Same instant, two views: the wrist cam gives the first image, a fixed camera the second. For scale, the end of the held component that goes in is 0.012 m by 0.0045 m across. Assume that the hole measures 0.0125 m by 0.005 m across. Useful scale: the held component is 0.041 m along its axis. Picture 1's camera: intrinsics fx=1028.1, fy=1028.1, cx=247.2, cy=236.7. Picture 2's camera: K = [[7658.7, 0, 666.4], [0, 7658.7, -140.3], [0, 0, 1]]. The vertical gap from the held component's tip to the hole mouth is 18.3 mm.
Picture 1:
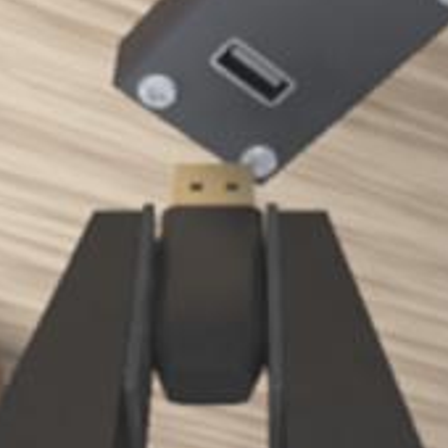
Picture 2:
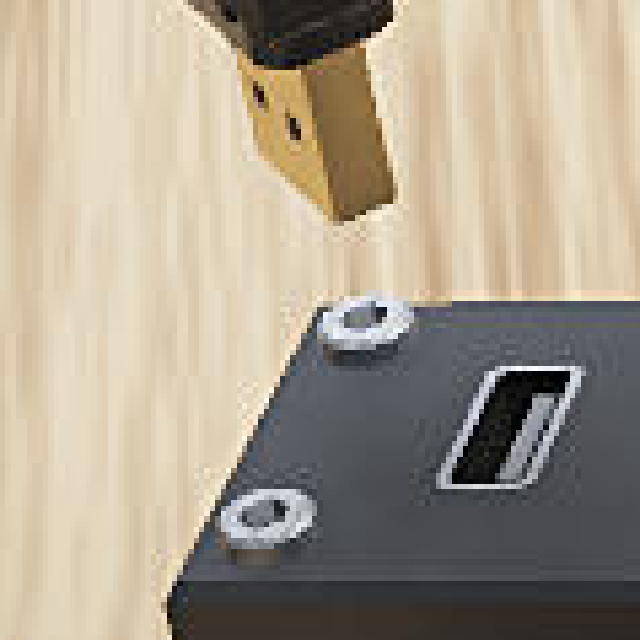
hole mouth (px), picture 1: [253, 73]
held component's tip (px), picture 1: [215, 174]
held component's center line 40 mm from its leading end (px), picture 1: [207, 378]
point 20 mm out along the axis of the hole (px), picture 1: [253, 149]
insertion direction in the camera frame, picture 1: [0.00, -0.68, 0.73]
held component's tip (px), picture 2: [328, 177]
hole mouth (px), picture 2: [510, 427]
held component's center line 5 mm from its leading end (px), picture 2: [312, 108]
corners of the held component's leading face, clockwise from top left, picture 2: [256, 153], [320, 127], [401, 201], [335, 229]
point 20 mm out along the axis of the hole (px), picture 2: [451, 154]
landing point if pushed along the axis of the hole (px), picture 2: [384, 425]
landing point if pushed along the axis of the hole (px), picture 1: [217, 104]
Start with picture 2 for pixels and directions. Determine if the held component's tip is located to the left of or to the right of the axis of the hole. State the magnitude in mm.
left, 8 mm
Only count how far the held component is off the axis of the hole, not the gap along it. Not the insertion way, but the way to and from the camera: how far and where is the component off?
4 mm too far from the camera
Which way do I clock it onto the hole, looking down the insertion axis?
Clockwise
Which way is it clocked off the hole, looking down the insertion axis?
Counterclockwise
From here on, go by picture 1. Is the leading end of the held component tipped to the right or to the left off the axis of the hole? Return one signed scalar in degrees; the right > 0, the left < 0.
0
